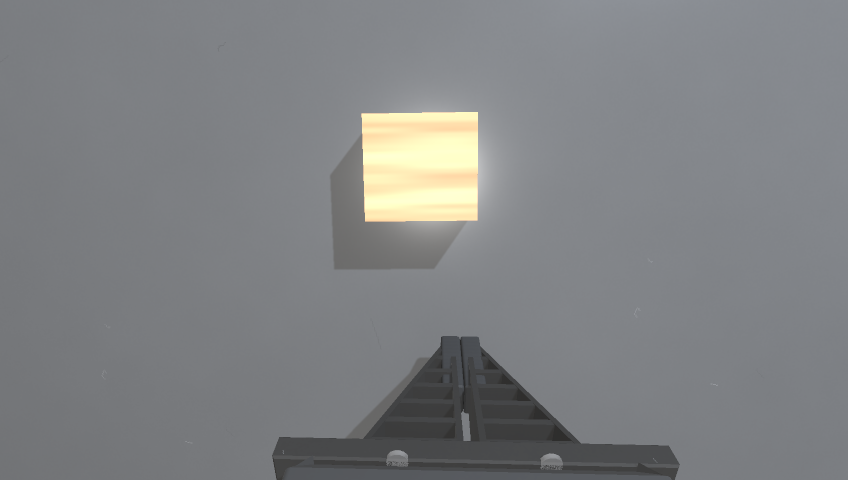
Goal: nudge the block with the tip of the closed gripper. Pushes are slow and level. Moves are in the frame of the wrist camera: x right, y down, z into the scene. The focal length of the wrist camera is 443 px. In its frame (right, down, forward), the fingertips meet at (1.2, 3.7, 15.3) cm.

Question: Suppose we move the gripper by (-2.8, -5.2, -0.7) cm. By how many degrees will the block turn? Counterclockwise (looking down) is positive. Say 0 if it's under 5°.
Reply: -26
